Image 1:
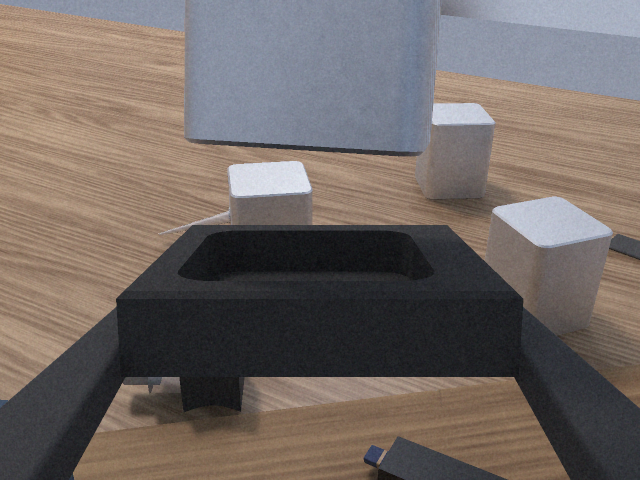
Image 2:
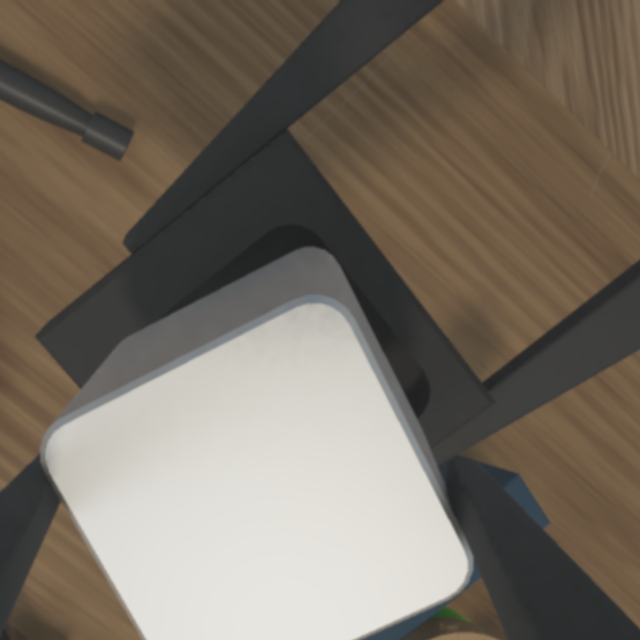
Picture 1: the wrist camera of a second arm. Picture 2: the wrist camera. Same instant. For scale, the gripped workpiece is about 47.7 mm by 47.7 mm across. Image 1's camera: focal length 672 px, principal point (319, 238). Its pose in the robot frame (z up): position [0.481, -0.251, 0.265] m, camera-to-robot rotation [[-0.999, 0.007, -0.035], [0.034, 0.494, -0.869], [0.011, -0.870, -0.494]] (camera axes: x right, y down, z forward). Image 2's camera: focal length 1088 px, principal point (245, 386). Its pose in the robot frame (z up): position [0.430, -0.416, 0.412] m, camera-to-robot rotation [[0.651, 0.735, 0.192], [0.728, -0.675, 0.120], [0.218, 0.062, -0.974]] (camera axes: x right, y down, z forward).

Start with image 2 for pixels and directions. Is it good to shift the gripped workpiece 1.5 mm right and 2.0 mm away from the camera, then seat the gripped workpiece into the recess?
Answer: No. Tilt the gripped workpiece's tail end 2.3° away from the camera, pivoting on its leading end. Roll it 10.9° counterclockwise, as seen from its tail end. Then make that move, and slide it straight in.

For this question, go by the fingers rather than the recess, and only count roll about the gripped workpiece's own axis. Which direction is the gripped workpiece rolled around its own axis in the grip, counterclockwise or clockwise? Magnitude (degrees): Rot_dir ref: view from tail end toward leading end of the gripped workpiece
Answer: counterclockwise, 28.3°
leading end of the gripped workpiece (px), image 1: (318, 143)
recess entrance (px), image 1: (307, 251)
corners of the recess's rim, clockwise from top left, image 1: (212, 230), (406, 230), (441, 281), (169, 281)
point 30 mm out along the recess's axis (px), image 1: (307, 118)
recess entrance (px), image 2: (276, 379)
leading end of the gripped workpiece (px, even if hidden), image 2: (268, 402)
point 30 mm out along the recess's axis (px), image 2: (277, 421)
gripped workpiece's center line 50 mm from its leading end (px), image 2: (259, 486)
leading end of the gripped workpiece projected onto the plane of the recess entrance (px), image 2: (268, 370)
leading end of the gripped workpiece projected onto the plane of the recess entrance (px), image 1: (318, 251)

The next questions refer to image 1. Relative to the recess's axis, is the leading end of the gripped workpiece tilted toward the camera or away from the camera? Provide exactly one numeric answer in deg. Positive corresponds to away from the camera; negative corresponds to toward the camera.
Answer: 0.2

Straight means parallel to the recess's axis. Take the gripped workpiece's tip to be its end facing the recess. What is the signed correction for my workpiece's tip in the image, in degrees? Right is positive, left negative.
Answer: 2.8°

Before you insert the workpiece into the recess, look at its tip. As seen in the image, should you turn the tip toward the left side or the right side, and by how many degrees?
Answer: The right side, 2.8 degrees
